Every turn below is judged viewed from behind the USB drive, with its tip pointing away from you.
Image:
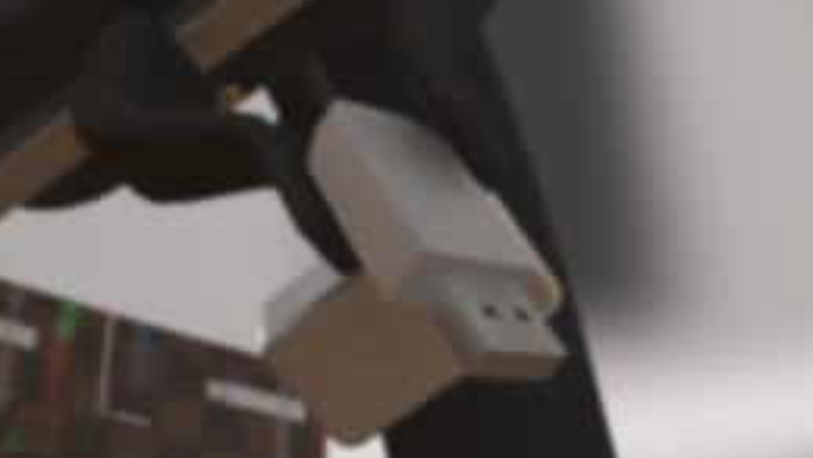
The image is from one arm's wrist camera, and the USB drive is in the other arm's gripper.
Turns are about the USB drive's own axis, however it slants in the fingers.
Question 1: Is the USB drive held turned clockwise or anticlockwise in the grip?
Clockwise
